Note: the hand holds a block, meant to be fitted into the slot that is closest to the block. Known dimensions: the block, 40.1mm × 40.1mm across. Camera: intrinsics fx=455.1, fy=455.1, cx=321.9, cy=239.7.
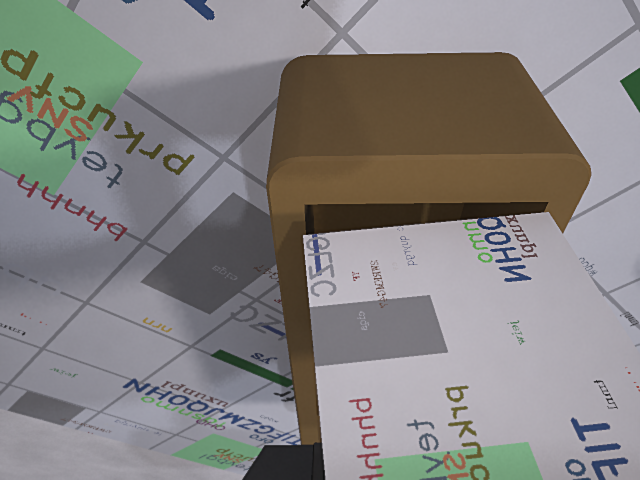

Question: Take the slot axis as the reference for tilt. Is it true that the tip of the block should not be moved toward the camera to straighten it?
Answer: Yes

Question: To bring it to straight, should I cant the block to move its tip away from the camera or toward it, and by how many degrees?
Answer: Tip away from the camera, 2°

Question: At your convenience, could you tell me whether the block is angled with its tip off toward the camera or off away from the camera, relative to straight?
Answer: Toward

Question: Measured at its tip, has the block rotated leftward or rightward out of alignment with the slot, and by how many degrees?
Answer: Leftward, 5°

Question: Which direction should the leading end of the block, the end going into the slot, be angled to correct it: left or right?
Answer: right

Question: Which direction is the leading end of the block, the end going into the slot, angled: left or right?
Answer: left
